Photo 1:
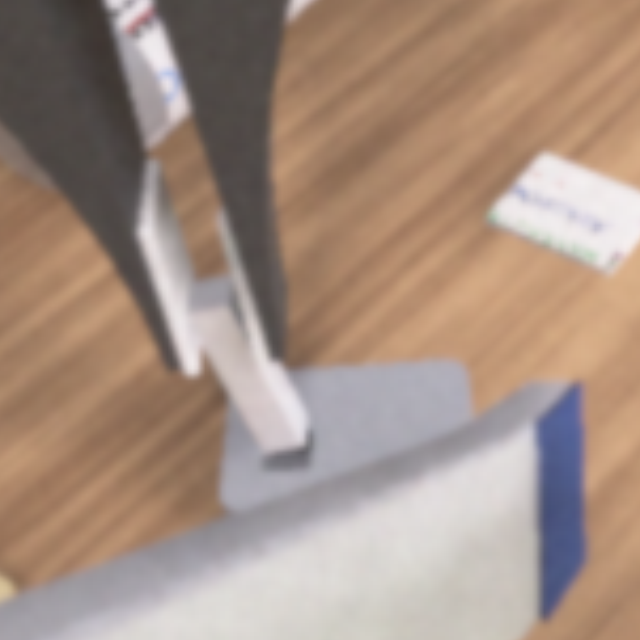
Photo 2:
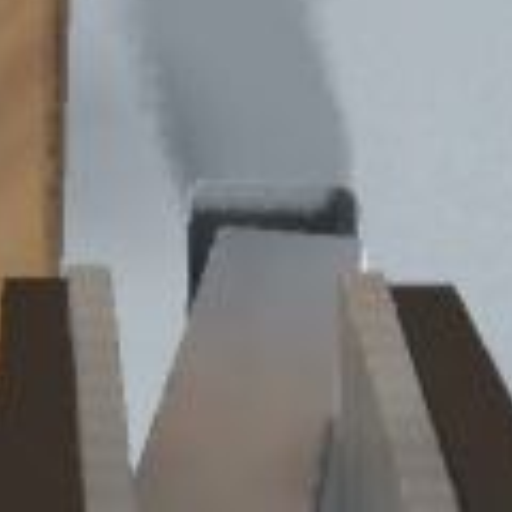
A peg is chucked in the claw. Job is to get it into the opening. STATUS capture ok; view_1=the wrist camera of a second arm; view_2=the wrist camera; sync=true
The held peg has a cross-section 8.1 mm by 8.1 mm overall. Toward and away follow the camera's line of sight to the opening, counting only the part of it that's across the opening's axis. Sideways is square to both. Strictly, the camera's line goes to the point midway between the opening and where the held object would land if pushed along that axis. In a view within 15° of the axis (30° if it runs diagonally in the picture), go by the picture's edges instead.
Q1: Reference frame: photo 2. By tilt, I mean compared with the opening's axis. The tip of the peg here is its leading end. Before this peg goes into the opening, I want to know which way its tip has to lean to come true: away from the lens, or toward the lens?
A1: Toward the lens
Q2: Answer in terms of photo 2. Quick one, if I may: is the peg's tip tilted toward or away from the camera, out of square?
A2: Away
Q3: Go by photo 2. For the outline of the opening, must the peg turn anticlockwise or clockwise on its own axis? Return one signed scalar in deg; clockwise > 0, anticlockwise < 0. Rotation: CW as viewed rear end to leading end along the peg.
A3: 1
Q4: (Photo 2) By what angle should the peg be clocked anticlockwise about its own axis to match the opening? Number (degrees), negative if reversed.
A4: -1
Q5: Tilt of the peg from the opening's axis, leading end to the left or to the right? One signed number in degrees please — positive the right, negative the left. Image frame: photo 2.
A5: 9
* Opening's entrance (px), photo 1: (286, 450)
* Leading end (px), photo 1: (285, 434)
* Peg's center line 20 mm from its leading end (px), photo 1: (245, 362)
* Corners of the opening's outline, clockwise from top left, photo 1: (263, 432), (312, 429), (310, 468), (260, 471)
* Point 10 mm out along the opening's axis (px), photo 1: (277, 418)
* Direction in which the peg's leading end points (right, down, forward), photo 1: [0.16, 0.70, 0.70]
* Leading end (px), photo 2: (290, 310)
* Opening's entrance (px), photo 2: (270, 269)
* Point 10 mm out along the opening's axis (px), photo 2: (290, 353)
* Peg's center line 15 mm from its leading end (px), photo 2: (264, 416)
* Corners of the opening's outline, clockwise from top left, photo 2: (190, 182), (355, 188), (351, 355), (185, 349)
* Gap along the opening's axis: 5.1 mm
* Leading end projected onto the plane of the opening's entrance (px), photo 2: (280, 269)
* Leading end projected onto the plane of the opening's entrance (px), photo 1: (289, 450)
